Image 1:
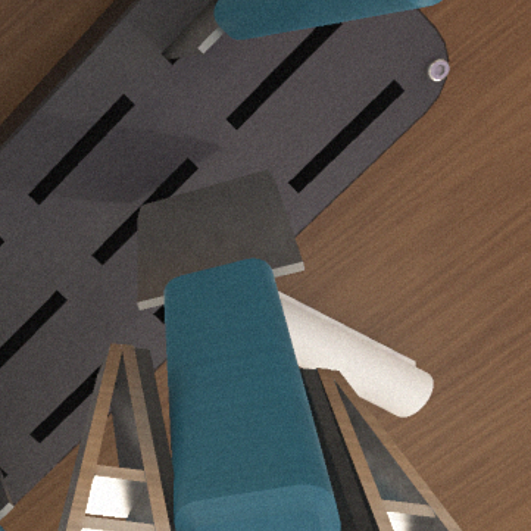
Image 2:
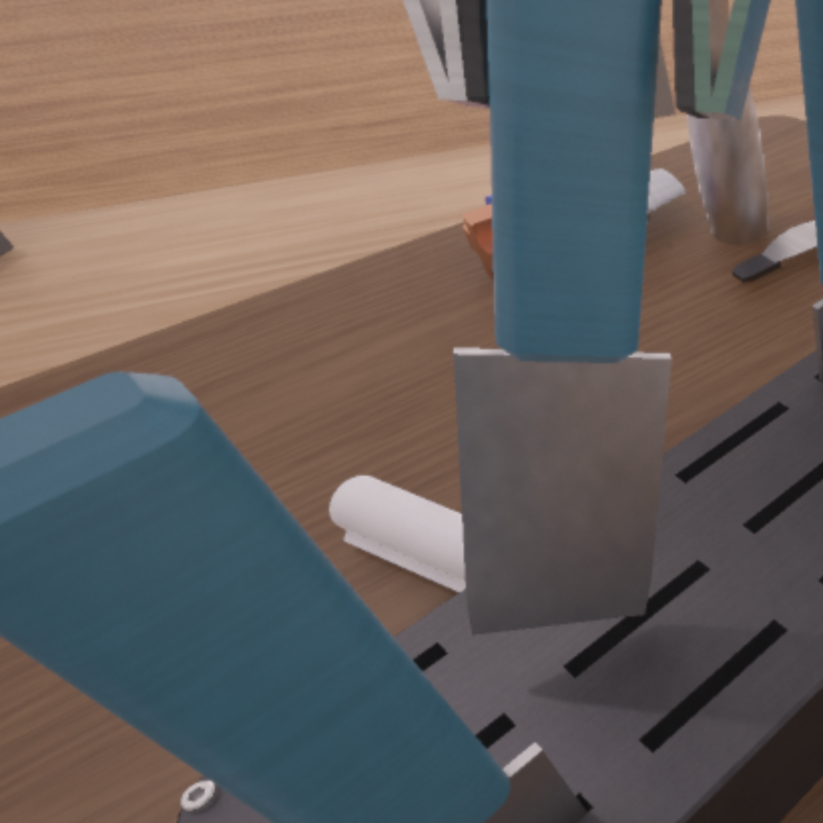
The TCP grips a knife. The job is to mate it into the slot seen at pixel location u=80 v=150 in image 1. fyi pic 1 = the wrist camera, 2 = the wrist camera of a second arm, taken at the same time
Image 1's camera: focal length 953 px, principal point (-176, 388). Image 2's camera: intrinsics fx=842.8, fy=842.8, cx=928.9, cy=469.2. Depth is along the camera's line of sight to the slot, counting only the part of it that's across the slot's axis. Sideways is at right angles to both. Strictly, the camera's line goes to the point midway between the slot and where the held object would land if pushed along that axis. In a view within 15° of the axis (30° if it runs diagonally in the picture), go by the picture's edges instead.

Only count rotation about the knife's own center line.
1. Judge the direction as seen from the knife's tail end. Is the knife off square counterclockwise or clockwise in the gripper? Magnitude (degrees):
30° counterclockwise

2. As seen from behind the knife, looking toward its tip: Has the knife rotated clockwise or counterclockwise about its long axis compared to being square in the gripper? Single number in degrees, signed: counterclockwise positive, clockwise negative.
30

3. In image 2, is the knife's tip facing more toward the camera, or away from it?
Away
